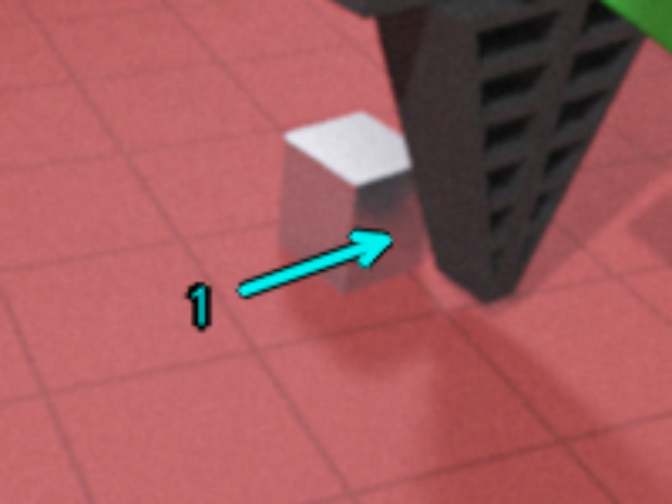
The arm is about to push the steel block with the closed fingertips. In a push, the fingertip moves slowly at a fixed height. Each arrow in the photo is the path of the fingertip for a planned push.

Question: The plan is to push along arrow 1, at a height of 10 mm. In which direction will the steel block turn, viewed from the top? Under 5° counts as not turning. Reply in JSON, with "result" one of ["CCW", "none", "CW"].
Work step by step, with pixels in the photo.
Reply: The push goes from (243, 290) to (384, 240).
In the photo, it goes mostly right.
The center of mass is at (353, 202). Projected to the push's height, it's at (351, 221).
The push's line passes below the center of mass.
Pushing right, below the center of mass, turns it counterclockwise.
Answer: {"result": "CCW"}
